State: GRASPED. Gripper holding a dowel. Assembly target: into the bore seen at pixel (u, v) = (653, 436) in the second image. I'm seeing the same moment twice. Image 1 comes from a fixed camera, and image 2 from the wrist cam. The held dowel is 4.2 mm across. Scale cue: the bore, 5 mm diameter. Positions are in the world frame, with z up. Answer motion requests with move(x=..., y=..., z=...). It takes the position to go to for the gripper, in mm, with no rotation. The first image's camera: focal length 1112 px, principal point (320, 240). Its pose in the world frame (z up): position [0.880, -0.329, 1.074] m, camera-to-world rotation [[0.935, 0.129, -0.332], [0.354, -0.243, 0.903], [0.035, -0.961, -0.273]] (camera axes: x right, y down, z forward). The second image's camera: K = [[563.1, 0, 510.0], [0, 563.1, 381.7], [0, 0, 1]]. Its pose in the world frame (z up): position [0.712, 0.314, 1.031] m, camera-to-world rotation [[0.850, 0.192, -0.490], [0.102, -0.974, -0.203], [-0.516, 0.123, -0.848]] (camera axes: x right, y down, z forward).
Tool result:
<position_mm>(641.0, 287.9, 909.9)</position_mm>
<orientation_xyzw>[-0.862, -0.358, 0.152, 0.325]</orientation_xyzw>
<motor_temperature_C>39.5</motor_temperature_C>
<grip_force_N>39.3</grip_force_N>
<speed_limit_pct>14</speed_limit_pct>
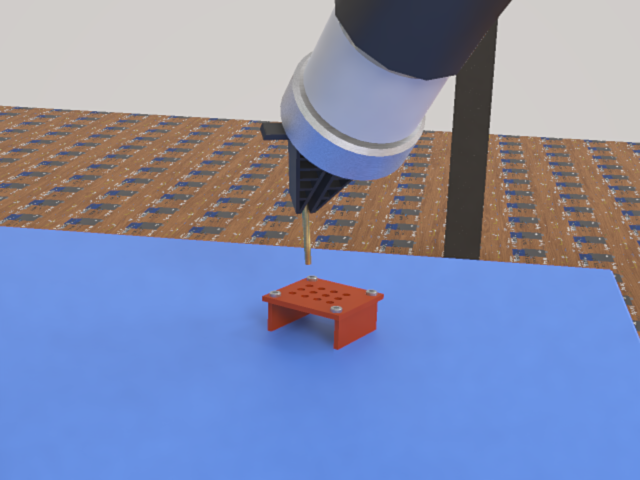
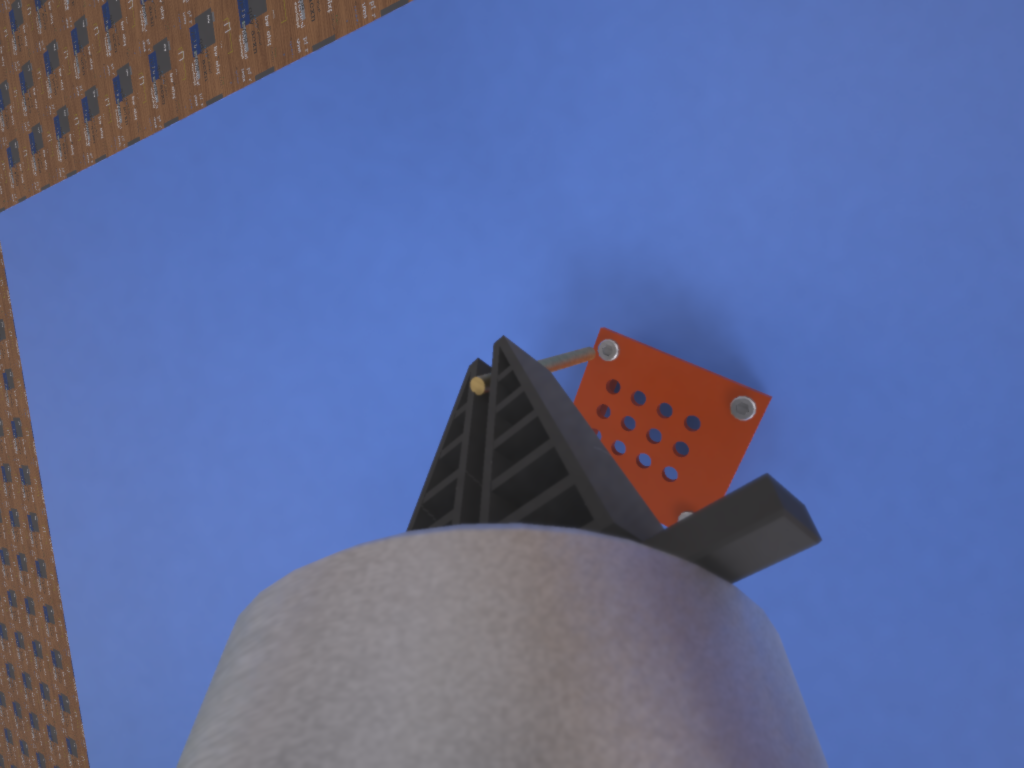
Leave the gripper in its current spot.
move(x=641.0, y=287.9, z=909.9)
